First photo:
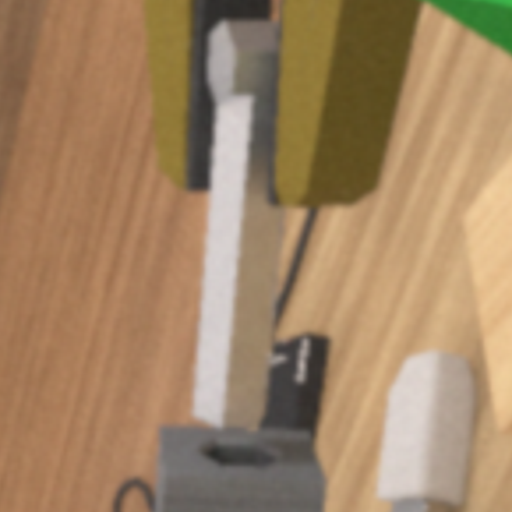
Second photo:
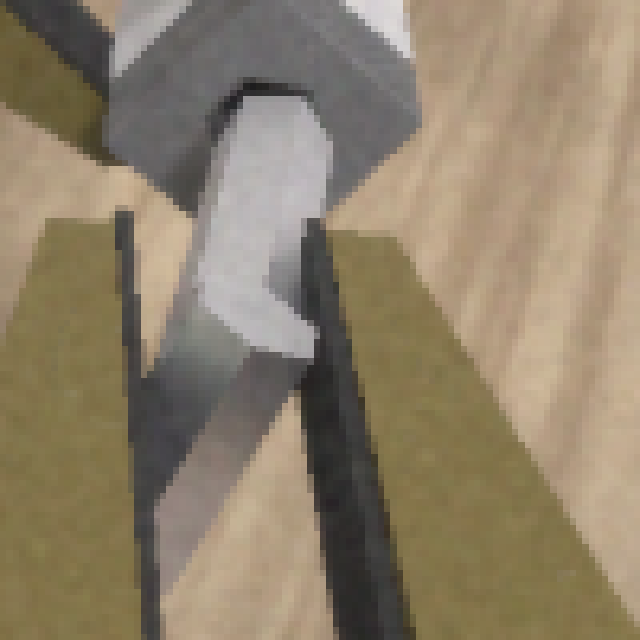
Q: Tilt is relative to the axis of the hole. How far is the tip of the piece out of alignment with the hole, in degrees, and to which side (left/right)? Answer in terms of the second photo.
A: 5 degrees, right

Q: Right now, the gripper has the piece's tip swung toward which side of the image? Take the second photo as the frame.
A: Right

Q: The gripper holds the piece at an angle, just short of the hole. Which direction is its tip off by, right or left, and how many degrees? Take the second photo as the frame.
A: Right, 5 degrees

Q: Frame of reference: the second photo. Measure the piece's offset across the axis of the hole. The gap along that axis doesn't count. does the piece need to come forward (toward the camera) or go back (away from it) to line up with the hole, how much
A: back, 1.3 mm

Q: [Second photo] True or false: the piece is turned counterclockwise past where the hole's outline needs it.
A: True

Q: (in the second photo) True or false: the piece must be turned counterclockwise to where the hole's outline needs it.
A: False

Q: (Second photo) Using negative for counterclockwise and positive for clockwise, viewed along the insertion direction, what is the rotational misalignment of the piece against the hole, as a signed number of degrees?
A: -15°

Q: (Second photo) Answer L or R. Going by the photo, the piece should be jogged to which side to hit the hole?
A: L

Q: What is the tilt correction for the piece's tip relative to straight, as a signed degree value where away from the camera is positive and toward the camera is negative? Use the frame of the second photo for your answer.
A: -5°

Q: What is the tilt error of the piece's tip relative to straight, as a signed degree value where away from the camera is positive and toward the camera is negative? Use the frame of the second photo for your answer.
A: +5°

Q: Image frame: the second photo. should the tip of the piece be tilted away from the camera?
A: no
